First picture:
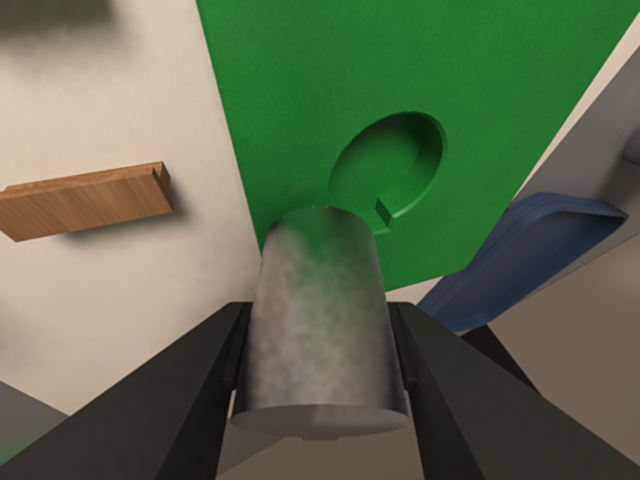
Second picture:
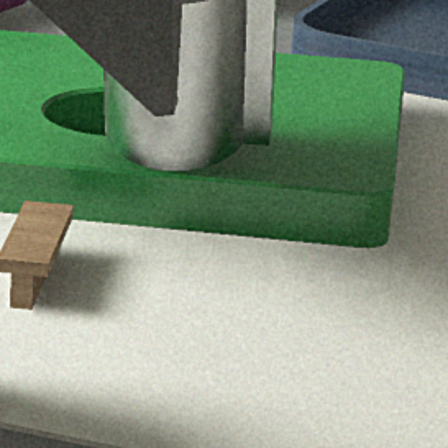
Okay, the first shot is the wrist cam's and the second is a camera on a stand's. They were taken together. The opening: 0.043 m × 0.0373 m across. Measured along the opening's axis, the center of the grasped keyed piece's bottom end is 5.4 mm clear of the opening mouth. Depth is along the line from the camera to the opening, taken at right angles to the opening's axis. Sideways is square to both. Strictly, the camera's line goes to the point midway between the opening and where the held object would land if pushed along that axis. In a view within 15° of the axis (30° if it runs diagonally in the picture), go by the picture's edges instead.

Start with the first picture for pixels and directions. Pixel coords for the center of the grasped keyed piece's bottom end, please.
[320, 248]
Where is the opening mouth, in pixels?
[388, 177]
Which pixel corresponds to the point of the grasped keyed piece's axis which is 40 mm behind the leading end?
[320, 381]
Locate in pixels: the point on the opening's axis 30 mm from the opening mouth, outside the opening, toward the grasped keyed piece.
[448, 248]
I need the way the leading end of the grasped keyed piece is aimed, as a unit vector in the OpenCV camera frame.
[0.00, -0.73, 0.69]
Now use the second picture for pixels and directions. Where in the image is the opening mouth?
[115, 111]
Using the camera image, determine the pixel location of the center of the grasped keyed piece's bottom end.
[176, 127]
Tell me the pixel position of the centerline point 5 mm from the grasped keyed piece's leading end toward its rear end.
[176, 111]
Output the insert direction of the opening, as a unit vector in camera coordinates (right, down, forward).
[-0.02, 0.91, 0.42]
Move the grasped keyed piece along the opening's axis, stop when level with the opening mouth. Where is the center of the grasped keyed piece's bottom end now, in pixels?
[175, 147]
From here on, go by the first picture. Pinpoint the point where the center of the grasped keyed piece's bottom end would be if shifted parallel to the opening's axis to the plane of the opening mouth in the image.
[315, 236]
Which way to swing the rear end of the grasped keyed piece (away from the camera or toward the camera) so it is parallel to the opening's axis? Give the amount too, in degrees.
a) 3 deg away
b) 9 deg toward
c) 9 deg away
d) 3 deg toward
c
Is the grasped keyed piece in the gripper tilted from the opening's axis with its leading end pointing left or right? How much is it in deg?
right, 15 deg
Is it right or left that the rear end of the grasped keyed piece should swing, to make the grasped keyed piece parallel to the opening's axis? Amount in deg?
right, 15 deg
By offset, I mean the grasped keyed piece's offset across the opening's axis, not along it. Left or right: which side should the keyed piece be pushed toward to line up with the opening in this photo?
right
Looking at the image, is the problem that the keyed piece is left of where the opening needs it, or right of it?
It's left of it.
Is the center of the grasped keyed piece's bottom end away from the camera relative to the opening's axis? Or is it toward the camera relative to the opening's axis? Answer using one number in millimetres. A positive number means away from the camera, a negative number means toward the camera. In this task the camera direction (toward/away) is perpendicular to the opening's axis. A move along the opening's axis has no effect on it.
+6
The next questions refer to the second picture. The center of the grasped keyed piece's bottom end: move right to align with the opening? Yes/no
no
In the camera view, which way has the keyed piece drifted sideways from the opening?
To the right
